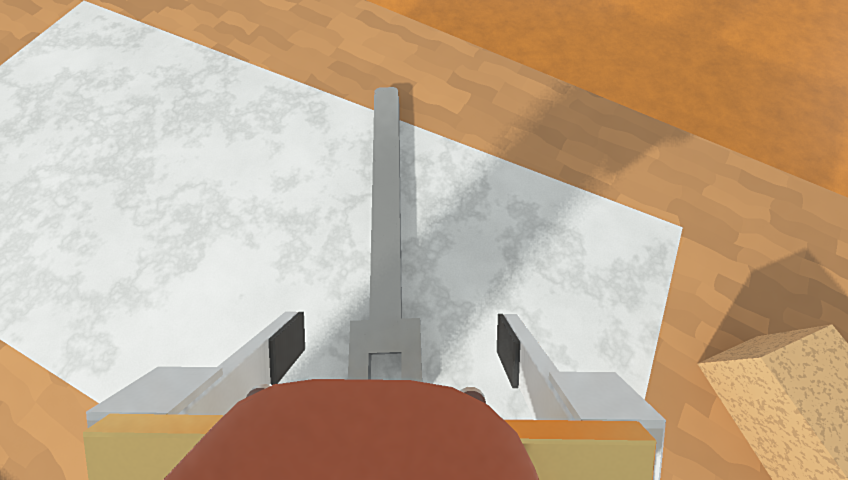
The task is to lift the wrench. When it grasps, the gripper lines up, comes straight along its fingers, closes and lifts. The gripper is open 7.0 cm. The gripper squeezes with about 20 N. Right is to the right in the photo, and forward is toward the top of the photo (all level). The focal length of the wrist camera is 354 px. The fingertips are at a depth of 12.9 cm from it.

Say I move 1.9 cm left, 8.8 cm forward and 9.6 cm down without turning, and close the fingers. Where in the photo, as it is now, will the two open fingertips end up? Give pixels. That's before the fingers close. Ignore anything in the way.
[337, 225] and [435, 225]

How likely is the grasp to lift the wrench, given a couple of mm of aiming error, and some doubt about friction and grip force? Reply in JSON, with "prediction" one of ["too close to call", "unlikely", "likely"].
{"prediction": "likely"}

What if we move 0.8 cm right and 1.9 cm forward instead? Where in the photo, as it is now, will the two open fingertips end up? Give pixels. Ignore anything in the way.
[333, 279] and [514, 281]

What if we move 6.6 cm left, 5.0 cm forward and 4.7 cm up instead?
[55, 136] and [287, 137]

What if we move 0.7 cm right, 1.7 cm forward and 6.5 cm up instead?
[254, 203] and [578, 205]

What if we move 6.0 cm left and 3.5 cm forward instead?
[168, 241] and [339, 243]

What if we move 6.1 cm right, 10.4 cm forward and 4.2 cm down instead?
[455, 160] and [574, 160]

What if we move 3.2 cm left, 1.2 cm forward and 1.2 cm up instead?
[205, 290] and [406, 292]

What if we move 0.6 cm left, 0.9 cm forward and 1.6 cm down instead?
[306, 313] and [473, 315]

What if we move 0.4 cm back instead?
[304, 340] and [497, 342]
